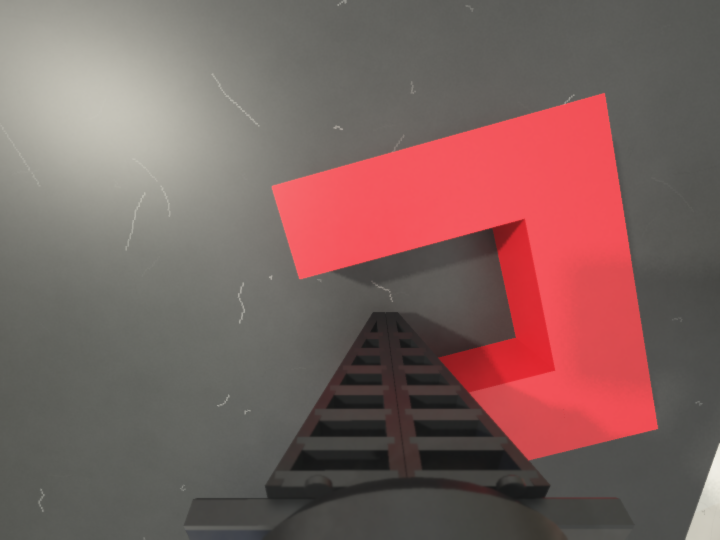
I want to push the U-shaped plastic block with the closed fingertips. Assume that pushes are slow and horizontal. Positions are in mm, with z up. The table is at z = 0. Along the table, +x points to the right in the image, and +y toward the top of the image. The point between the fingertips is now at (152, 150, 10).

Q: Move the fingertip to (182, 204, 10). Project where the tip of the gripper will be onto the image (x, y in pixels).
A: (469, 170)

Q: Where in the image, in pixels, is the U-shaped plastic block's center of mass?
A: (481, 296)

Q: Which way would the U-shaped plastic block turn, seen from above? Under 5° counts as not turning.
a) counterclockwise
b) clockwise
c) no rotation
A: b
